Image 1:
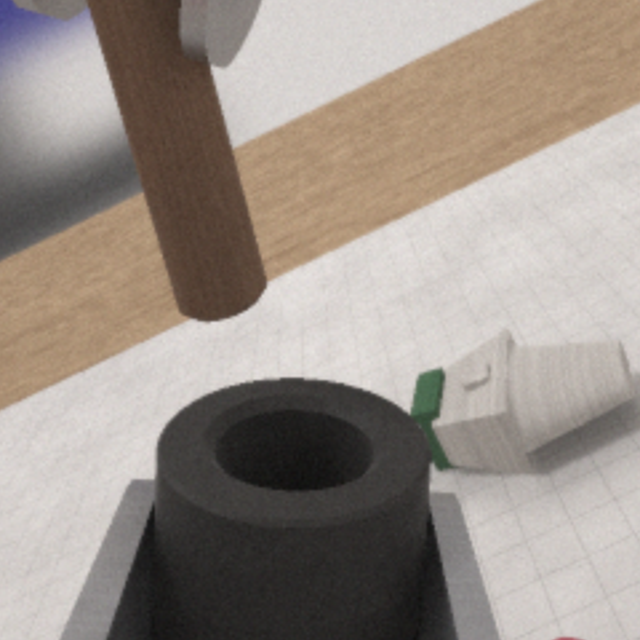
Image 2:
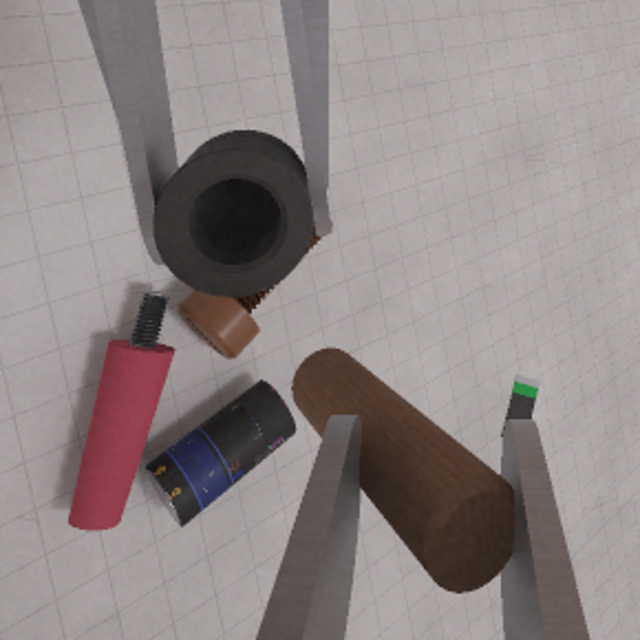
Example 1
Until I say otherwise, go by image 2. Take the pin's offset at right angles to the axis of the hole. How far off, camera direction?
26.1 mm too far from the camera.

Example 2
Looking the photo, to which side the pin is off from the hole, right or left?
Right

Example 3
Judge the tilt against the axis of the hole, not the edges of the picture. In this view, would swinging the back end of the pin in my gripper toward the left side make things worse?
No

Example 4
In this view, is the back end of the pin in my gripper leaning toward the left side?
No

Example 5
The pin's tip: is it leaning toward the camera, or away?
away
